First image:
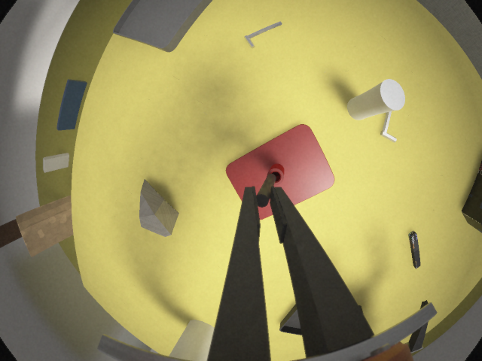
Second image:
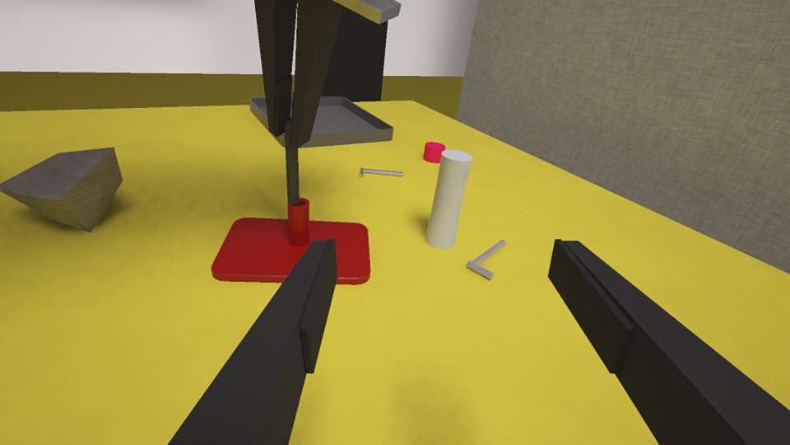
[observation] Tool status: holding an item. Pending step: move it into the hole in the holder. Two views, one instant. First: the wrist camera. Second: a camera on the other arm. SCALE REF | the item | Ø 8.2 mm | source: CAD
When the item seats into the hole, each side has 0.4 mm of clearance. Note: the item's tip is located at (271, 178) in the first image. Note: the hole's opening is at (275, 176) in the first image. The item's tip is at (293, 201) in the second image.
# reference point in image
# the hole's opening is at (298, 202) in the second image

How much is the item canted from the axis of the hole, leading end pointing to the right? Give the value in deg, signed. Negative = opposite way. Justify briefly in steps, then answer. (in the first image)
Leading end at (271, 178)
50 mm back along its center line: (263, 196)
If it were straight, that would be at (264, 195)
The difference has a component of 0.5 px to the left
At about 1.59 px/mm, that's 0.5 / 1.59 = 0.3 mm
Its back end leans asin(0.3 / 50) = 0° that way
So: 0
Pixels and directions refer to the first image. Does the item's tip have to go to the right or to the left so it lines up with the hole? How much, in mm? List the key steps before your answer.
Leading end at (271, 178), hole at (275, 176)
Gap along the axis ≈ 0.2 mm
Pushed straight in, it lands at (271, 178)
Its miss has a component of 3.8 px to the left
Scale that way ≈ 1.12 px/mm
Offset = 3.8 / 1.12 = 3.4 mm
So: Right, 3.4 mm
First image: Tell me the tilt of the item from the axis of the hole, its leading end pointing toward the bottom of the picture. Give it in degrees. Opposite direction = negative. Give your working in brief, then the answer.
Leading end at (271, 178)
50 mm back along its center line: (263, 196)
If it were straight, that would be at (264, 195)
The difference has a component of 1.0 px toward the bottom of the picture
At about 1.52 px/mm, that's 1.0 / 1.52 = 0.7 mm
Its back end leans asin(0.7 / 50) = 1° that way, so its leading end points toward the top of the picture
So: -1
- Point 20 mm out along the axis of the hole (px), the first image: (273, 182)
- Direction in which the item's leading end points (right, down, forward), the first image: [0.26, -0.24, 0.94]
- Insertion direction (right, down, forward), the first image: [0.25, -0.23, 0.94]
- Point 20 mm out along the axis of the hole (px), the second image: (298, 176)
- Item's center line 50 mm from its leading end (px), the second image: (291, 132)
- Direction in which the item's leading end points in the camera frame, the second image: [-0.10, 0.85, 0.51]
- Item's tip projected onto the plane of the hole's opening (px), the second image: (293, 201)
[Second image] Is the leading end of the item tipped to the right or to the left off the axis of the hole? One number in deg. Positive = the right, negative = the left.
1
